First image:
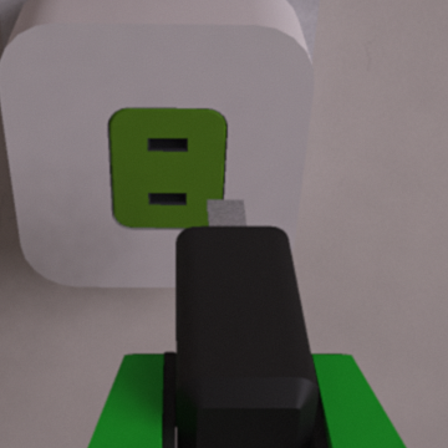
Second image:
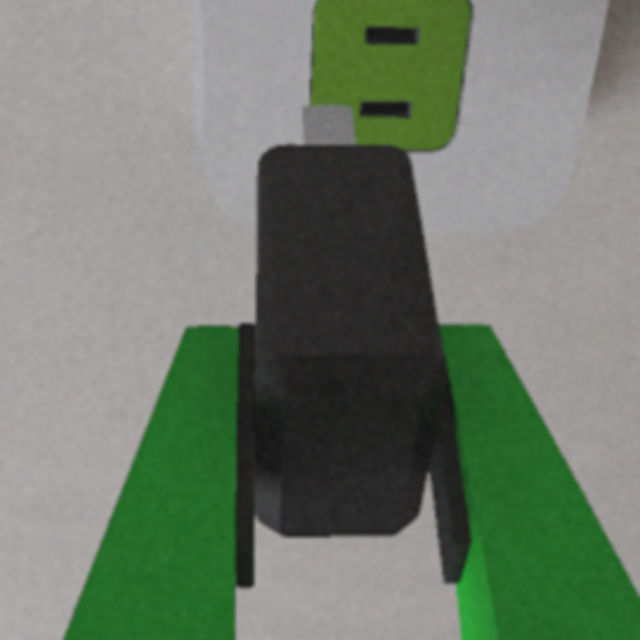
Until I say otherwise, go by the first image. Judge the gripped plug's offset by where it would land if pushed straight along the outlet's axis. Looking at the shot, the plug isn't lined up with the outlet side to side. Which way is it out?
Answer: Right
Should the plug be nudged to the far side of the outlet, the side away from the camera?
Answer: No
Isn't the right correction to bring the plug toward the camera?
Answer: Yes
